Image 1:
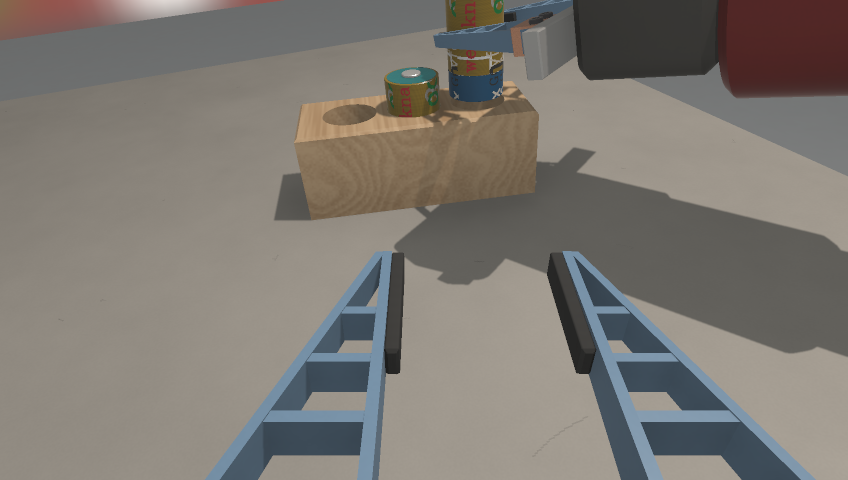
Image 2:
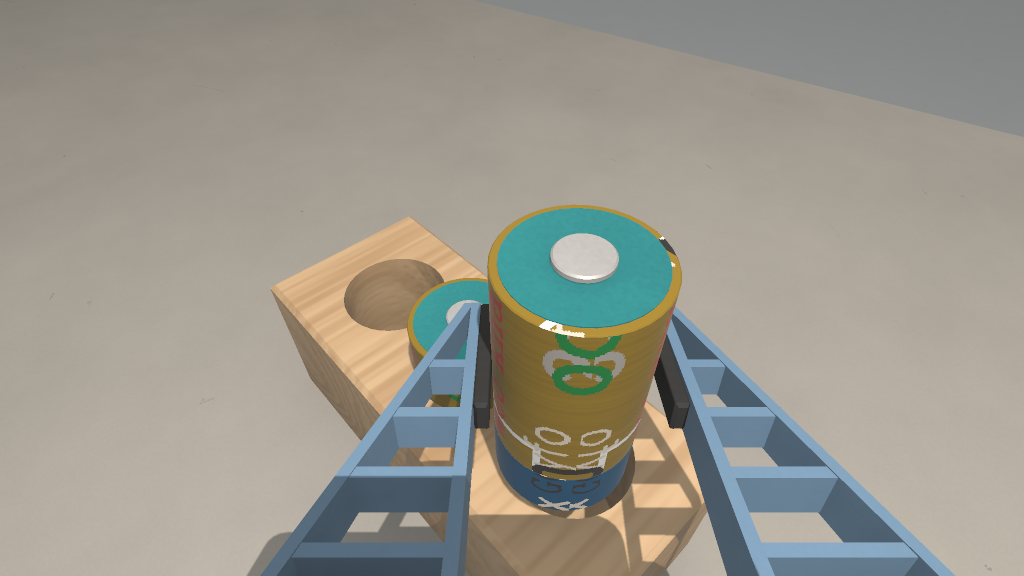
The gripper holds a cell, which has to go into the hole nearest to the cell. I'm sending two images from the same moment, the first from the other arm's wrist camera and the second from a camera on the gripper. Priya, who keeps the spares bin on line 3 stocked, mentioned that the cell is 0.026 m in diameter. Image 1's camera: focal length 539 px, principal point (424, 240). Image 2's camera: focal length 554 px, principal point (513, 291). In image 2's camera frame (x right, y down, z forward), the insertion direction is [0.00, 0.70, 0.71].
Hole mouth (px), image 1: (477, 99)
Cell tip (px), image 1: (476, 92)
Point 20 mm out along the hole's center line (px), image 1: (476, 58)
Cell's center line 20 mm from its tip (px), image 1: (475, 50)
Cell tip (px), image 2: (561, 446)
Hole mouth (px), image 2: (570, 454)
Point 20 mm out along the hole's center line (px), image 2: (578, 399)
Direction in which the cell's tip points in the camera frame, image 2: [0.00, 0.70, 0.71]
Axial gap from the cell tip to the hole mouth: 4 mm
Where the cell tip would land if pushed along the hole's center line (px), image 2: (559, 457)
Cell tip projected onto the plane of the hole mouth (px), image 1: (476, 101)
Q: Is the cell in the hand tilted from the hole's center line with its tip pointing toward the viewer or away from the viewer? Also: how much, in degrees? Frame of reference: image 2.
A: 0 deg
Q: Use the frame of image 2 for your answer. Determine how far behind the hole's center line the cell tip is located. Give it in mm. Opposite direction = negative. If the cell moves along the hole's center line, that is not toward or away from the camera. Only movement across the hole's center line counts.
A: -1
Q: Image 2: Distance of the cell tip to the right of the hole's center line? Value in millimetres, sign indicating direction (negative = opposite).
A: -2
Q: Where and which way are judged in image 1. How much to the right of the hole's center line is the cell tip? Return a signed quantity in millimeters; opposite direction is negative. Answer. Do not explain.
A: -1
